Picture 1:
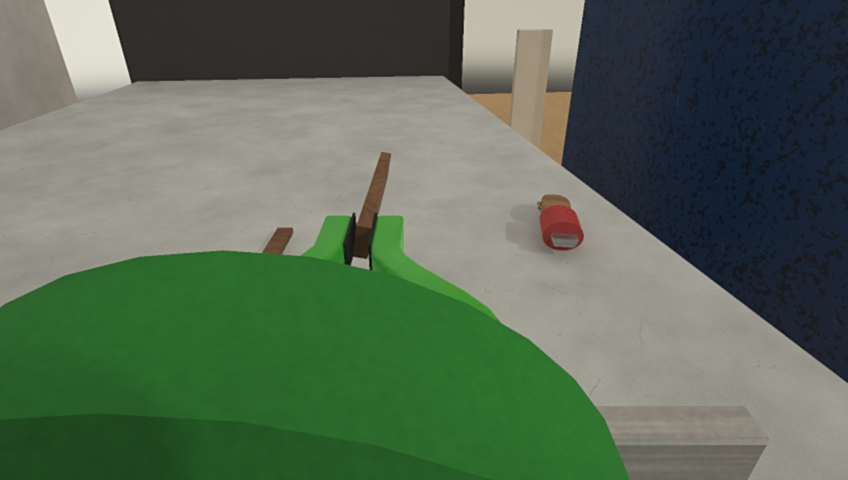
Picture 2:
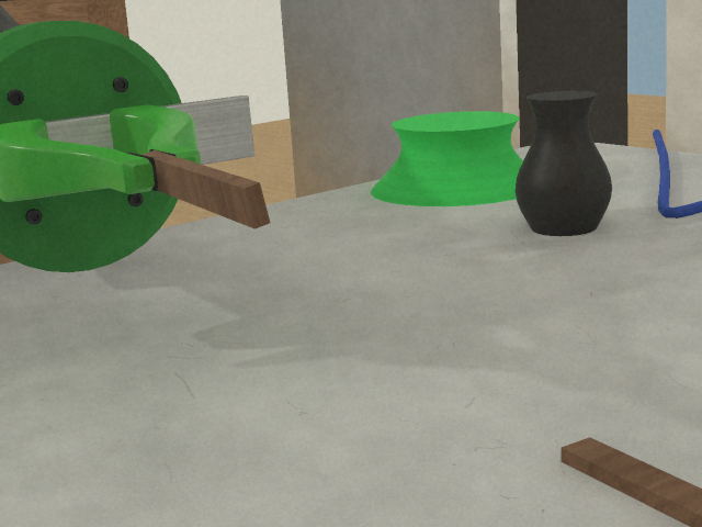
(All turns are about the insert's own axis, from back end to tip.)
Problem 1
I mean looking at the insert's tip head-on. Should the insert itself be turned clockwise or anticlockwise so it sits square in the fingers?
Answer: Clockwise
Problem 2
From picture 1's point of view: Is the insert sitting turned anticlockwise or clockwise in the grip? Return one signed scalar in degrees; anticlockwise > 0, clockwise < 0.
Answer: -10.1
